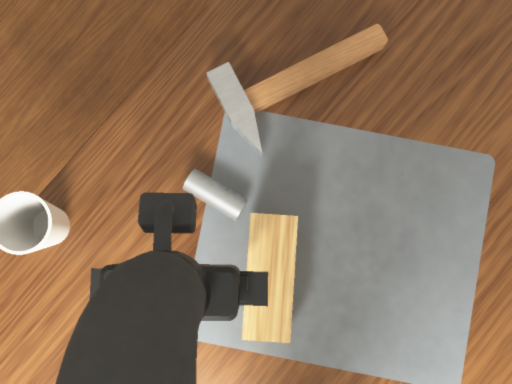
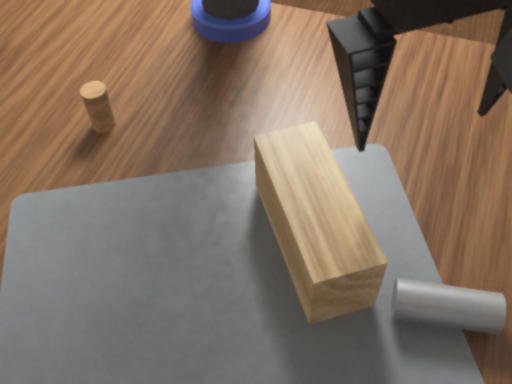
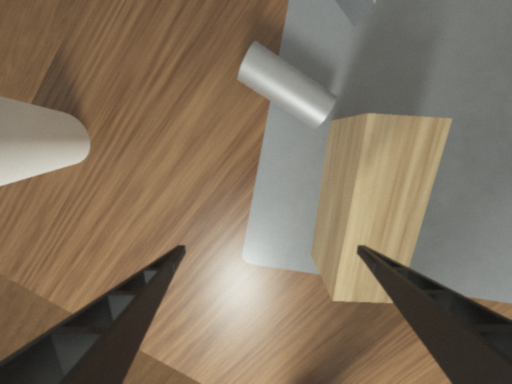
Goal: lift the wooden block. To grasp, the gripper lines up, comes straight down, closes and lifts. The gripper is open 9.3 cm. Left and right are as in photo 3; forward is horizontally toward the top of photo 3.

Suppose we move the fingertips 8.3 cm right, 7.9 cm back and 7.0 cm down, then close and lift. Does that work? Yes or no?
No

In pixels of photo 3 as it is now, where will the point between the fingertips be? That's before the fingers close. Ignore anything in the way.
(348, 281)

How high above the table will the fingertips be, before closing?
2.5 cm
